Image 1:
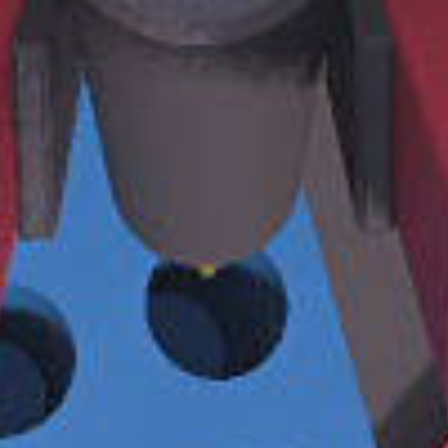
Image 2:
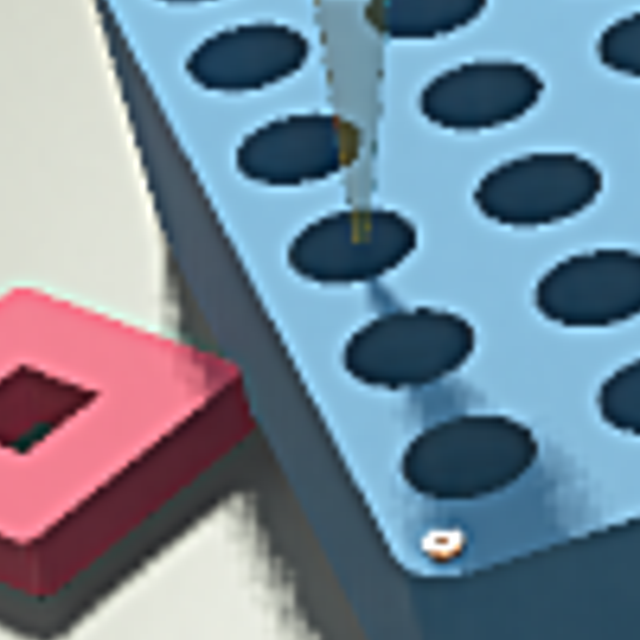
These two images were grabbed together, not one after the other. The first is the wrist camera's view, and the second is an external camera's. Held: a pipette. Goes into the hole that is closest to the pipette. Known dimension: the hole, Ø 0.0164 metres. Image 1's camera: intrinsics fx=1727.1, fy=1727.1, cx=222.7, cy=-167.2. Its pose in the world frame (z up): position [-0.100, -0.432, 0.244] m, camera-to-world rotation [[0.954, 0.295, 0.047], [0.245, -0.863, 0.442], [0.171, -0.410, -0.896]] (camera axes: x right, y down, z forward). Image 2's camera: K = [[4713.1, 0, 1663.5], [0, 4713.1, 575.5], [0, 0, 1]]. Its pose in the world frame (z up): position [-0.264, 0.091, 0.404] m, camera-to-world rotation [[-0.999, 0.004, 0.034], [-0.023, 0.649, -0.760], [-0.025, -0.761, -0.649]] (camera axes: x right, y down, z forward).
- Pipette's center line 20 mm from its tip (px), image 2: [355, 107]

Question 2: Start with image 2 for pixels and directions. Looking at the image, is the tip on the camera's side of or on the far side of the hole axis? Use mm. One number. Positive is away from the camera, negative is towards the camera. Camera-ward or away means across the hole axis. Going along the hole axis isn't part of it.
-4

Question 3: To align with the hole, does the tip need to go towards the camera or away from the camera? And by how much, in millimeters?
4 mm away
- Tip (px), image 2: [360, 237]
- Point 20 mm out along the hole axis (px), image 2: [319, 117]
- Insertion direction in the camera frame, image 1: [-0.17, 0.41, 0.90]
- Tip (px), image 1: [207, 266]
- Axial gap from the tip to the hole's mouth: 3 mm
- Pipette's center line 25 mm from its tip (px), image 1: [206, 215]
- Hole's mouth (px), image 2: [352, 245]
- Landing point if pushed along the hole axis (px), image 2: [366, 259]
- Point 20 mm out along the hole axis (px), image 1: [249, 272]
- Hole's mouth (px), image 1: [216, 304]
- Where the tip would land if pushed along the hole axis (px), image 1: [202, 272]

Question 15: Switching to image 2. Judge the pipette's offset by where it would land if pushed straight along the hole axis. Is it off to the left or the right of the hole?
right

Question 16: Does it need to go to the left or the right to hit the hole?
left
